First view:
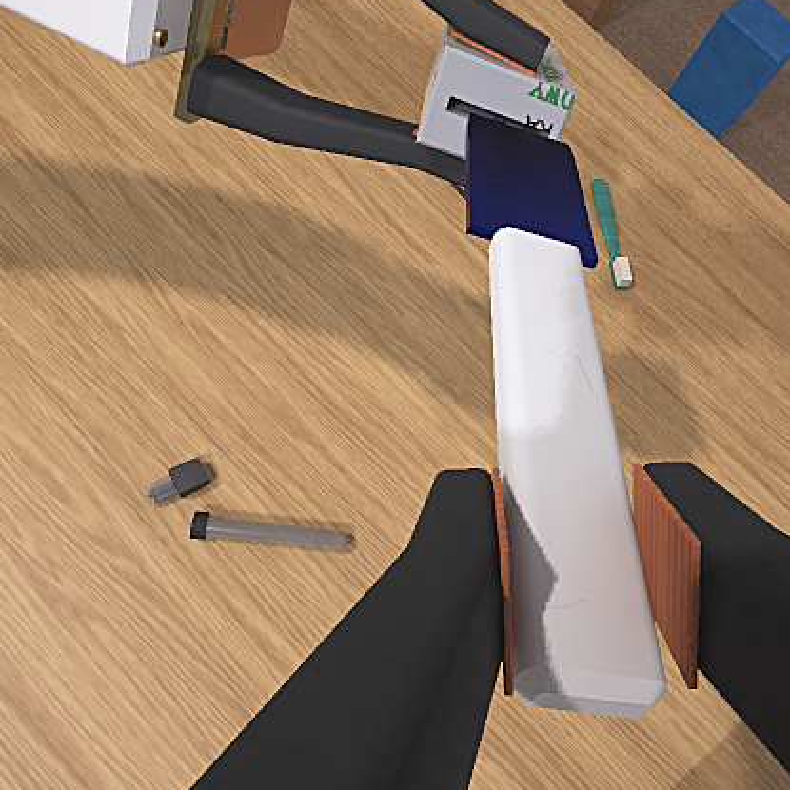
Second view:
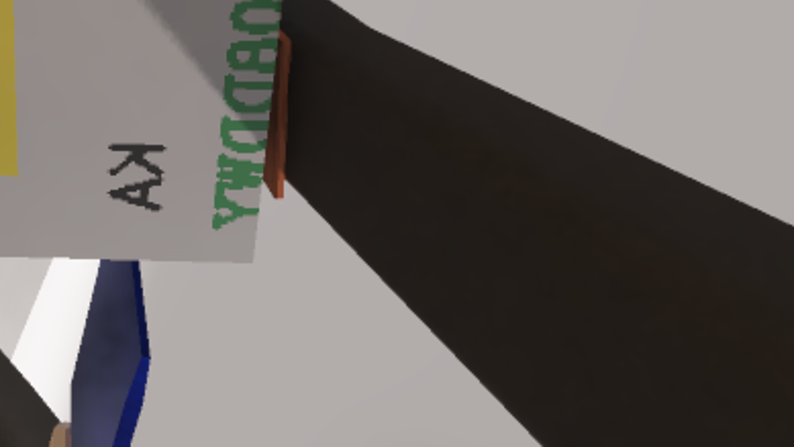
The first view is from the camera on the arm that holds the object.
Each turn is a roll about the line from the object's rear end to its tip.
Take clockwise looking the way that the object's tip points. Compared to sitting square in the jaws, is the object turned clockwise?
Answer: Yes
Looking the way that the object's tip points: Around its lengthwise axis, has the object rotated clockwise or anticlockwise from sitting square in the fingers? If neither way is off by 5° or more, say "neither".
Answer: Clockwise
